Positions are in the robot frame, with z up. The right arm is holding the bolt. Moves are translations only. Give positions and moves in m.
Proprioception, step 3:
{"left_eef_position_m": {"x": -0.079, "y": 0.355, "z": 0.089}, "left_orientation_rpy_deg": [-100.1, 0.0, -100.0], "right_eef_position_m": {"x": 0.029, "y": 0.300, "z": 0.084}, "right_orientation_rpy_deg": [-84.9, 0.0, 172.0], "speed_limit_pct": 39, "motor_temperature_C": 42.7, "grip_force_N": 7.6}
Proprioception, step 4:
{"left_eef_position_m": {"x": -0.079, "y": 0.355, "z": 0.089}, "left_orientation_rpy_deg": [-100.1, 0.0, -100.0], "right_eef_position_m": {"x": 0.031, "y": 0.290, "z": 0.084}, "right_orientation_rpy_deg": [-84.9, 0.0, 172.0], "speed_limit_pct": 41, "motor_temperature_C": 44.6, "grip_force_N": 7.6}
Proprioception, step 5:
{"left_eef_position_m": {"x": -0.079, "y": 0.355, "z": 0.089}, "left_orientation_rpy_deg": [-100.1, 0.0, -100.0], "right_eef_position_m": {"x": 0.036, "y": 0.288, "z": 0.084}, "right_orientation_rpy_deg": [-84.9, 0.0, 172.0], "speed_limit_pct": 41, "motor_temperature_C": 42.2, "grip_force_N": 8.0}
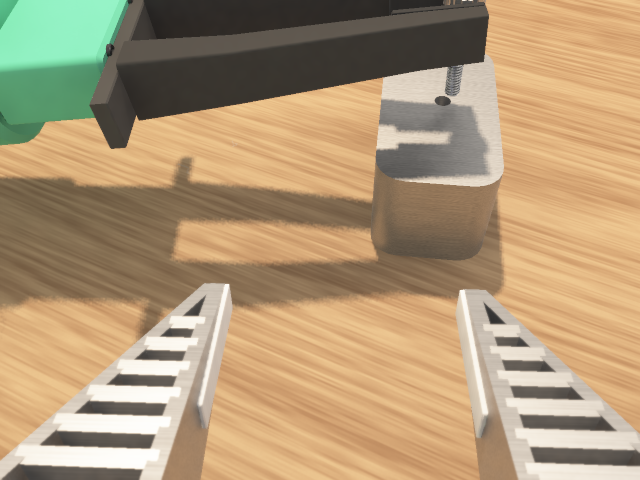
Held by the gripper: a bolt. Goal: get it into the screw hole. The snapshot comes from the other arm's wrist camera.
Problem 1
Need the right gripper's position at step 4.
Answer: {"x": 0.031, "y": 0.290, "z": 0.084}
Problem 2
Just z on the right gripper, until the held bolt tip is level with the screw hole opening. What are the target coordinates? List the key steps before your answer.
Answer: Now at {"x": 0.036, "y": 0.288, "z": 0.084}
Move by {"x": 0.000, "y": 0.000, "z": -0.006}
x: 0.036 + 0.000 = 0.036
y: 0.288 + 0.000 = 0.288
z: 0.084 - 0.006 = 0.078
Answer: {"x": 0.036, "y": 0.288, "z": 0.078}
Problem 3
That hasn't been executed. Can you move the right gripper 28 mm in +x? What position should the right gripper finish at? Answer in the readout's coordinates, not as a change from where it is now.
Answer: {"x": 0.064, "y": 0.288, "z": 0.084}
